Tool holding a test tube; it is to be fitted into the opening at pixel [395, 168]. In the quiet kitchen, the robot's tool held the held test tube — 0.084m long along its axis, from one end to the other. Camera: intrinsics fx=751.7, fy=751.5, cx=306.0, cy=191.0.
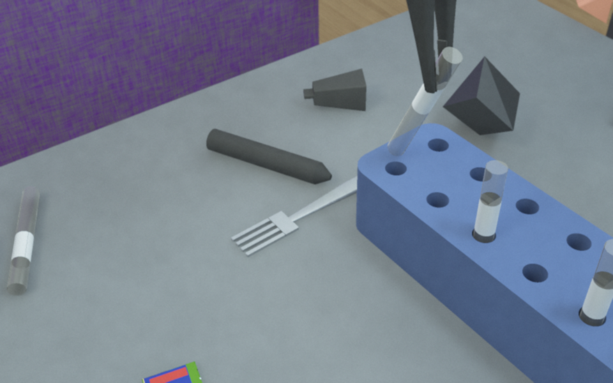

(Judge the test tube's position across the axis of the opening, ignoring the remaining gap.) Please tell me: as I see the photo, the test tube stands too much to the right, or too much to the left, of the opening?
Too much to the left
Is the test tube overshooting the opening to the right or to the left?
left
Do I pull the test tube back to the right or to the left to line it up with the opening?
right
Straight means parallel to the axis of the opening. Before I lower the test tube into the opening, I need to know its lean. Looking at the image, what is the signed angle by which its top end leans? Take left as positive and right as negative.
-16.9°
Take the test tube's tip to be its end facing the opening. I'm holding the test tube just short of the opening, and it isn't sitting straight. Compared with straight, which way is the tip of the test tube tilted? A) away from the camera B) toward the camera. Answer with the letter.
A
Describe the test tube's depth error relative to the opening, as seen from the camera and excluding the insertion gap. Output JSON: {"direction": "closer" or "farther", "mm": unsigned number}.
{"direction": "farther", "mm": 11.8}
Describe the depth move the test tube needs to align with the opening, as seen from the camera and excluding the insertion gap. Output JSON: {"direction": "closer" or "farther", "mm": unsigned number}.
{"direction": "closer", "mm": 11.8}
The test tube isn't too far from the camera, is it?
Yes, it is.
